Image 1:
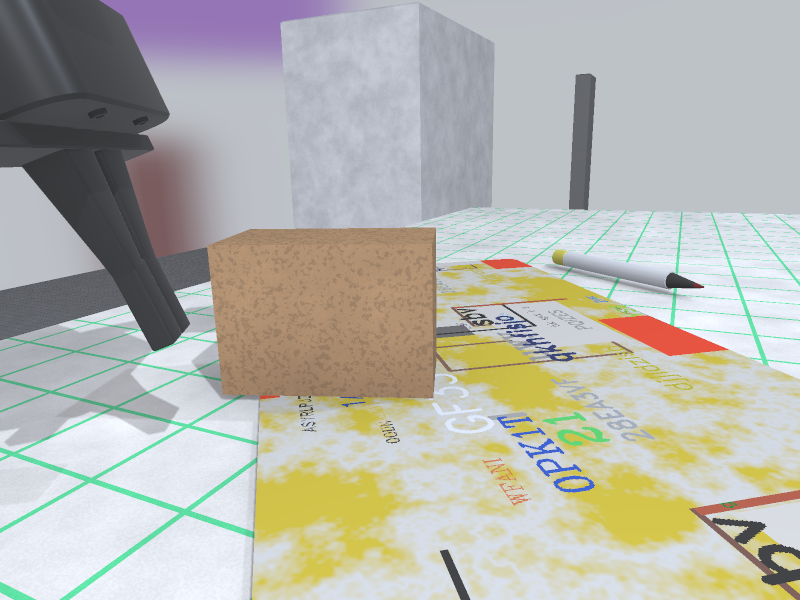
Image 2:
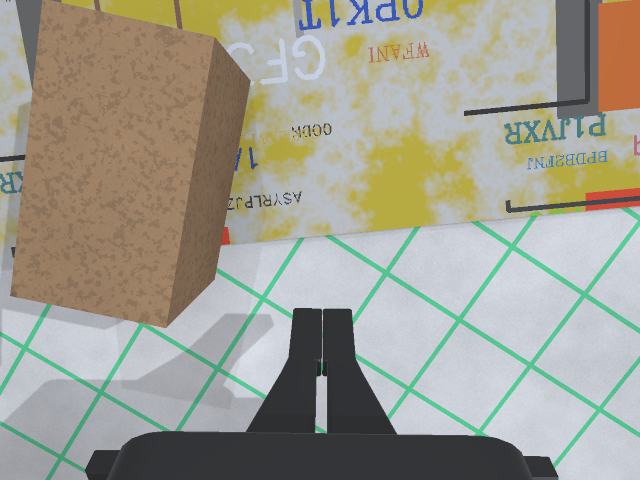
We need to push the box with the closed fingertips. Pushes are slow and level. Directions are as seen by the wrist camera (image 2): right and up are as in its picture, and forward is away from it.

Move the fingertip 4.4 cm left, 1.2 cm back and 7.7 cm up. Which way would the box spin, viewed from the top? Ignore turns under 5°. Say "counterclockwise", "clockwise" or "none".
counterclockwise
